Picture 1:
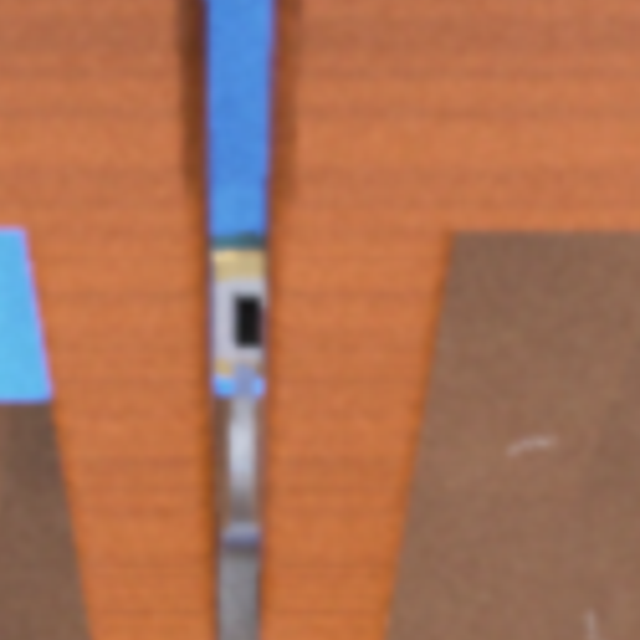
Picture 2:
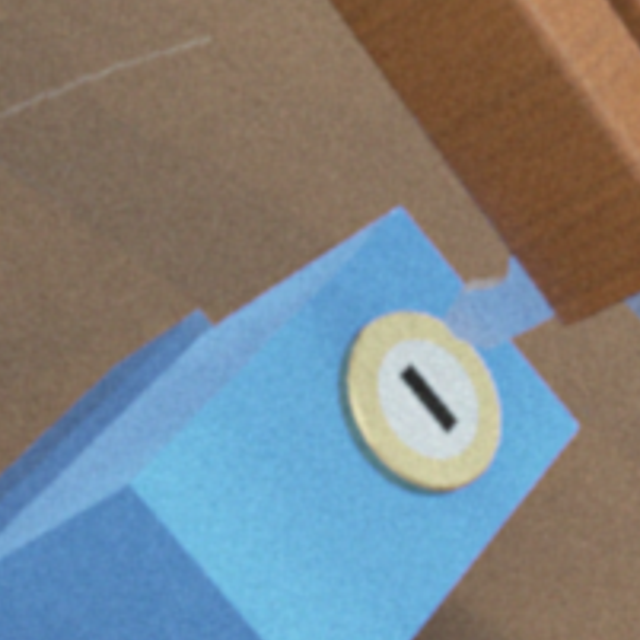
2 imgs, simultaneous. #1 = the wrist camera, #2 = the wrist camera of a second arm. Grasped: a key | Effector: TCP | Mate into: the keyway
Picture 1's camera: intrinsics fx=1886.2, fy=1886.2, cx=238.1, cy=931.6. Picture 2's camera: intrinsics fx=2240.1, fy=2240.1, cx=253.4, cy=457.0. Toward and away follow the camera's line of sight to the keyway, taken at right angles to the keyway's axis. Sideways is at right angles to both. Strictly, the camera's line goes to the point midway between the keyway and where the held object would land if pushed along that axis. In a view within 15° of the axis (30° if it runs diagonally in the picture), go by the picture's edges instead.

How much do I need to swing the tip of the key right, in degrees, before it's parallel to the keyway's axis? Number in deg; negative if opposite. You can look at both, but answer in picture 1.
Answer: -0.9
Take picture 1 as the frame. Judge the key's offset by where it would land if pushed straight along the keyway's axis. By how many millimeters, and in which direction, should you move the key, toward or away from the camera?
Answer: 6 mm away from the camera
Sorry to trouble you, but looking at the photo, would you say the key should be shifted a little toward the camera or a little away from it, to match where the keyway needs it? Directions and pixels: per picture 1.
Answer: away
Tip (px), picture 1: (244, 372)
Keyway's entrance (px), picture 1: (246, 321)
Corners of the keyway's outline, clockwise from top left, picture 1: (231, 294), (259, 293), (261, 346), (234, 347)
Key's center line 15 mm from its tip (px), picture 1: (241, 498)
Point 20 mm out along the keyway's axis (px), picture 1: (246, 481)
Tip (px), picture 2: (453, 324)
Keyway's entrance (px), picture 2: (428, 398)
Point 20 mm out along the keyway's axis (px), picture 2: (541, 338)
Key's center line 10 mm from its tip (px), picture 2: (510, 292)
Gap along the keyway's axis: 11 mm
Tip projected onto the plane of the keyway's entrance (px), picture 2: (394, 357)
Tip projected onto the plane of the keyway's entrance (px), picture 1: (244, 283)
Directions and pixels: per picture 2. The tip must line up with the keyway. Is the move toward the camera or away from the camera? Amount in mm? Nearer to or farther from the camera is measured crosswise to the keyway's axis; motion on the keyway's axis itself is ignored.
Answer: Away, 2 mm
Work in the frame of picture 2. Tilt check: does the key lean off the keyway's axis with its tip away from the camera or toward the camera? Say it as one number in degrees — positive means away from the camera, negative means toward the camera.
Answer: +0.8
